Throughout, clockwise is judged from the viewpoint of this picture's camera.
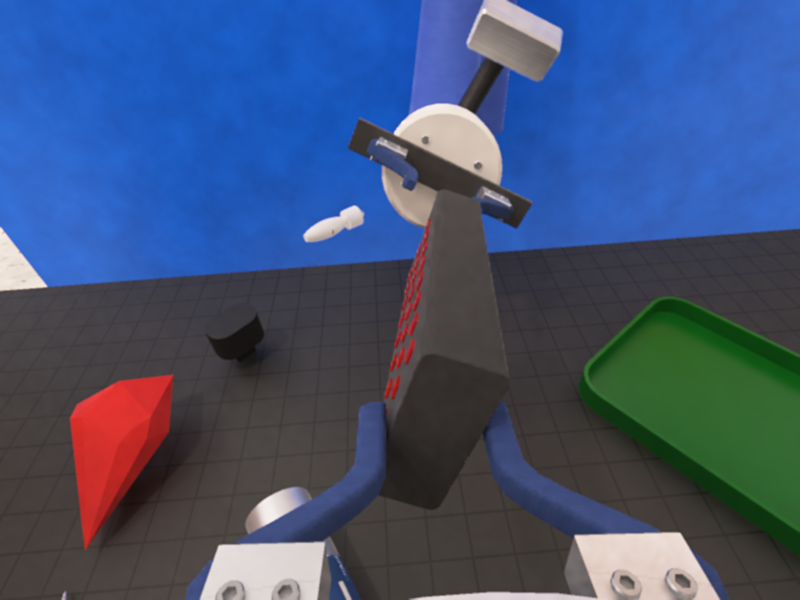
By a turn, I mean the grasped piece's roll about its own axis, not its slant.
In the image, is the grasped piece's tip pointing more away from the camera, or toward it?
away
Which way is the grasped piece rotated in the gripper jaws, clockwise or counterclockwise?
clockwise
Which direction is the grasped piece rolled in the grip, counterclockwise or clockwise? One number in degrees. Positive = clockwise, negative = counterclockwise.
18
